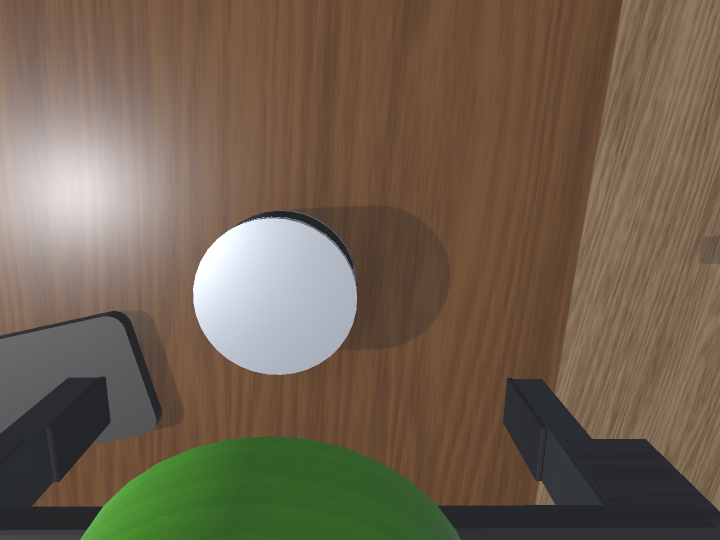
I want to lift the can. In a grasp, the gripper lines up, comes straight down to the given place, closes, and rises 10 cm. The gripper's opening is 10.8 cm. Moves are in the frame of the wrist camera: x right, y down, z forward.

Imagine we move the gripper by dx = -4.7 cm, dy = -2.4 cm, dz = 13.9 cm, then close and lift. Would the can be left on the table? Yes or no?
Yes

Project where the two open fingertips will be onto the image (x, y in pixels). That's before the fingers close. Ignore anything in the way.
[149, 289] and [347, 291]

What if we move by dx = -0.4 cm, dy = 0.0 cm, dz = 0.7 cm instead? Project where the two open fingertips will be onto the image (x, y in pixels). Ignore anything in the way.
[108, 393] and [485, 394]
